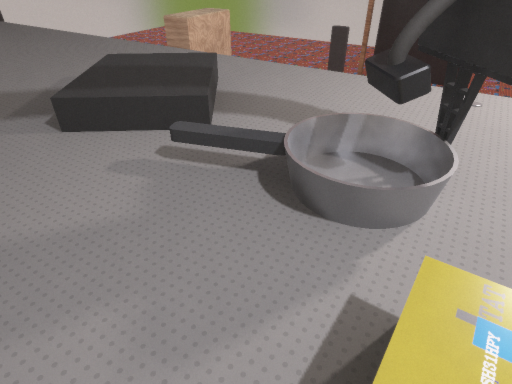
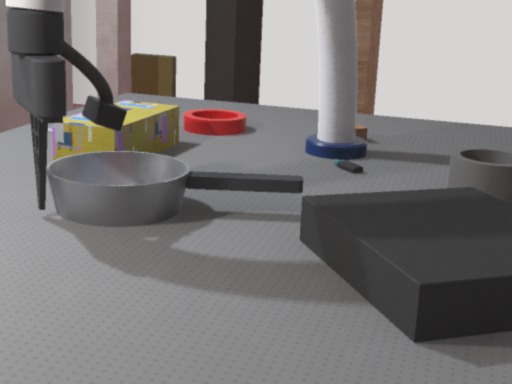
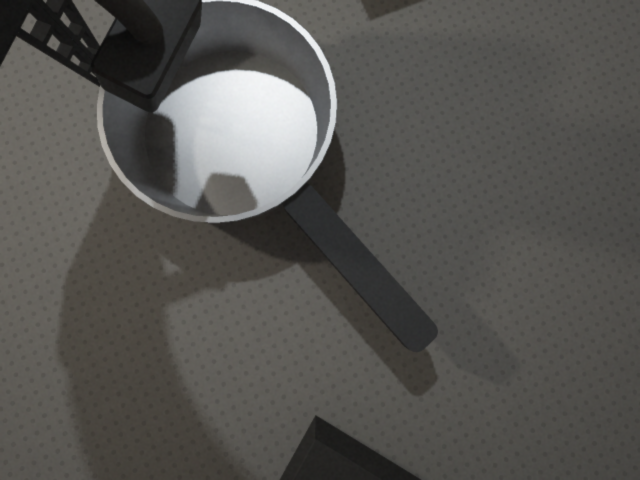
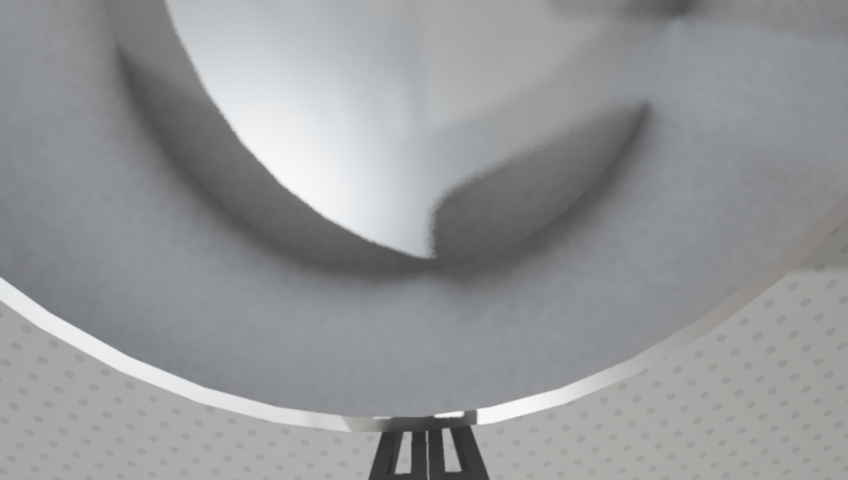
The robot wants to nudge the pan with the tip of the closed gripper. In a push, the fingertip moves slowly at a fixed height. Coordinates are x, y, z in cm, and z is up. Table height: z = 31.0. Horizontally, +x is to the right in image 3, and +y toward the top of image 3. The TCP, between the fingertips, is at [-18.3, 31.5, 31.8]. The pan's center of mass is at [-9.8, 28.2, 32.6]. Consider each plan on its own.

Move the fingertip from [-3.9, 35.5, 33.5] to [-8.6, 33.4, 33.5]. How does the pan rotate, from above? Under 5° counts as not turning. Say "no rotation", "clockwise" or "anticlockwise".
anticlockwise

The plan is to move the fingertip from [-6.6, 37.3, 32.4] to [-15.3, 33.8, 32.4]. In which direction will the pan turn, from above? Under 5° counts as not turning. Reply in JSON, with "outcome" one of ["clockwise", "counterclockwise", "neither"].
{"outcome": "counterclockwise"}

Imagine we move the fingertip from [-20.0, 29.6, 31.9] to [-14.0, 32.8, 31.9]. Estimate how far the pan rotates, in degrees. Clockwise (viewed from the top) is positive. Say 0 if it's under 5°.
21

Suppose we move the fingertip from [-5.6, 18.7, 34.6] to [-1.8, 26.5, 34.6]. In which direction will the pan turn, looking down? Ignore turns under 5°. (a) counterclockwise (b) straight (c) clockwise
a

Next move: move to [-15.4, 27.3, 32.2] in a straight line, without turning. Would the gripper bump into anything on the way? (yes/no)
yes

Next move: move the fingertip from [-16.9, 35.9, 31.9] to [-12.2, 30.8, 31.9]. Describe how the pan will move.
It slides along with almost no turn.

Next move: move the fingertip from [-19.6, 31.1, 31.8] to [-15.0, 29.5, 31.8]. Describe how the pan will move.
It slides along with almost no turn.

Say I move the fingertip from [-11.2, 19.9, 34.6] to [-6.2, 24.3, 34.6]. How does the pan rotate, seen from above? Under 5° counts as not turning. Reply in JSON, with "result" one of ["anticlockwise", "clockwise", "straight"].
{"result": "anticlockwise"}

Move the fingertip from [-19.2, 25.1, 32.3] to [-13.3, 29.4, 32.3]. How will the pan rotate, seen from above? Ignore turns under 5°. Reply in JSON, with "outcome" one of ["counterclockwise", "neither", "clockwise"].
{"outcome": "clockwise"}

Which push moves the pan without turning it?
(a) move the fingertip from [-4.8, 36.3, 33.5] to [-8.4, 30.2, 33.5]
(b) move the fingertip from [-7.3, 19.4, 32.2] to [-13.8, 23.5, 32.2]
(a)

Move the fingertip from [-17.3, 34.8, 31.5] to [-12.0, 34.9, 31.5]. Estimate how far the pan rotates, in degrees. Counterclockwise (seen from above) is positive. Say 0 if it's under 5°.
-18

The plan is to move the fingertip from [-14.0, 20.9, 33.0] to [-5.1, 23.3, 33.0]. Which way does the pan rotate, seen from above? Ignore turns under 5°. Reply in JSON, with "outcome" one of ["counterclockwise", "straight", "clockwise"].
{"outcome": "counterclockwise"}

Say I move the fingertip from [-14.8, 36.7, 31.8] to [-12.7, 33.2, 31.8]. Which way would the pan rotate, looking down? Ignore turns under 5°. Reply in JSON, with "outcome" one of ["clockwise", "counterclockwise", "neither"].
{"outcome": "neither"}

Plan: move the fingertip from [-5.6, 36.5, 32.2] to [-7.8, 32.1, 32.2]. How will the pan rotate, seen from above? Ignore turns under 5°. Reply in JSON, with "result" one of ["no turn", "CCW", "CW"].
{"result": "no turn"}

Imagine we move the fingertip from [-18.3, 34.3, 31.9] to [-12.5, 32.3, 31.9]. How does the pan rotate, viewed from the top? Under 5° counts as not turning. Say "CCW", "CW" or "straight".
CW
